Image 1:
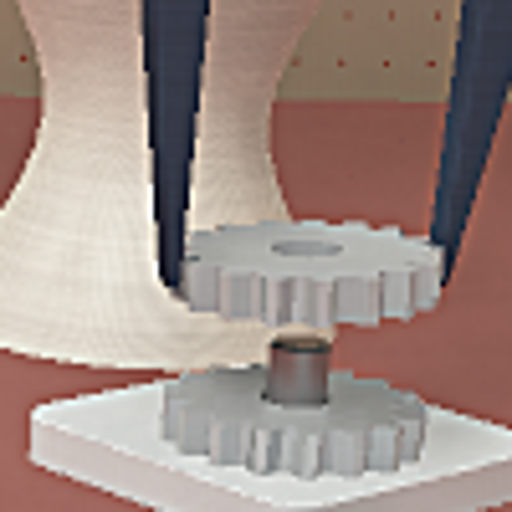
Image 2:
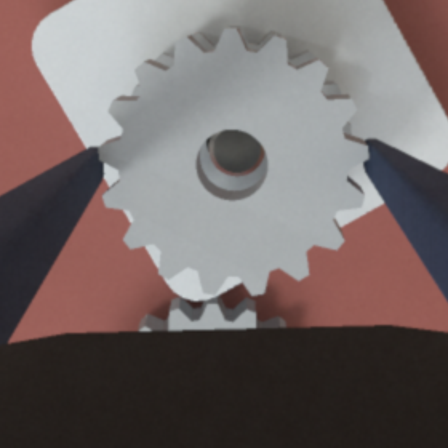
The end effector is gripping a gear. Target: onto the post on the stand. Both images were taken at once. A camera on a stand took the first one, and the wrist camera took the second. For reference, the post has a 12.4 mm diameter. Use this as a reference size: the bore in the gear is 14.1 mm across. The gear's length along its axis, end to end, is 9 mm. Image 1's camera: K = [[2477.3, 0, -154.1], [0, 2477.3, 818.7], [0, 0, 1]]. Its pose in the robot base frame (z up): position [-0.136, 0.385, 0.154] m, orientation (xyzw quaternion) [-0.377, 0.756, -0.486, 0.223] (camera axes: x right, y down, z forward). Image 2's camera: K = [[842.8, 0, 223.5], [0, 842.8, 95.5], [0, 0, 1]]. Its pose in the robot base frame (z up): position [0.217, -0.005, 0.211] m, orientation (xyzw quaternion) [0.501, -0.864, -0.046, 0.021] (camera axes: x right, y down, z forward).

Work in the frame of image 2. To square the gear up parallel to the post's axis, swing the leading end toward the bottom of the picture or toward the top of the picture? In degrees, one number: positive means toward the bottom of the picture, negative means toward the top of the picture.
0
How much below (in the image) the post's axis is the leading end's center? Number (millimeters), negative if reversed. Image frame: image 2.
0.0
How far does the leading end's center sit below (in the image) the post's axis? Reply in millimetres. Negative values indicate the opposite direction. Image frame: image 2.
0.0
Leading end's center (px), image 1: [303, 293]
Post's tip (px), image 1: [301, 340]
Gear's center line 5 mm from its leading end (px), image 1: [304, 268]
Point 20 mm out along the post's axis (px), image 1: [312, 240]
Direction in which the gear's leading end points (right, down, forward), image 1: [0.02, 0.90, 0.44]
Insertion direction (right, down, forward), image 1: [-0.03, 0.90, 0.43]
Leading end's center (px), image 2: [234, 157]
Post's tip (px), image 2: [237, 149]
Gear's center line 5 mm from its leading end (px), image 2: [233, 161]
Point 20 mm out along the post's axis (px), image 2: [237, 166]
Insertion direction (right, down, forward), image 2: [0.01, -0.10, 0.99]
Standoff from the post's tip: 9.5 mm
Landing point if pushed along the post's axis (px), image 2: [234, 149]
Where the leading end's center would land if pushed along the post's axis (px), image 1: [298, 340]
